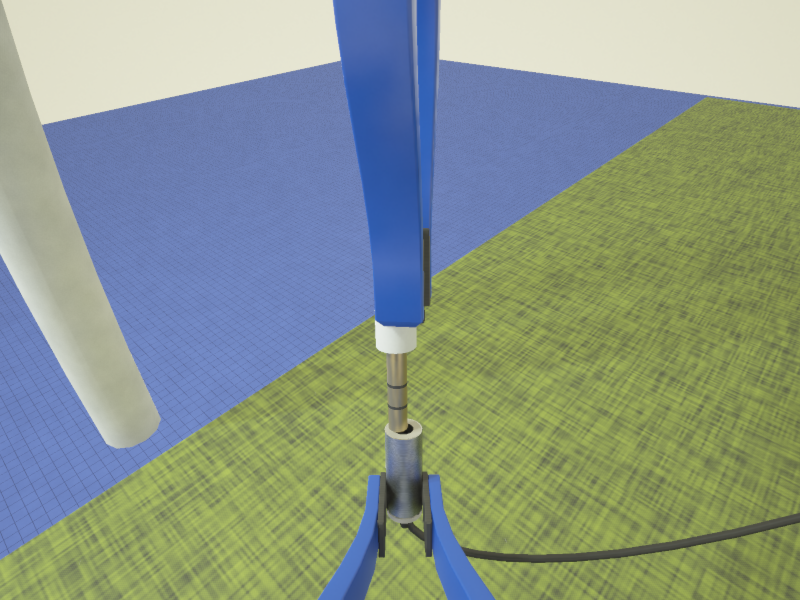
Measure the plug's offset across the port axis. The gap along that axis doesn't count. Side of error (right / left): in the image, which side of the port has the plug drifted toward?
Left
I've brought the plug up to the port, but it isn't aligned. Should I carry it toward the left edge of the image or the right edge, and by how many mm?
The right edge, 1.7 mm
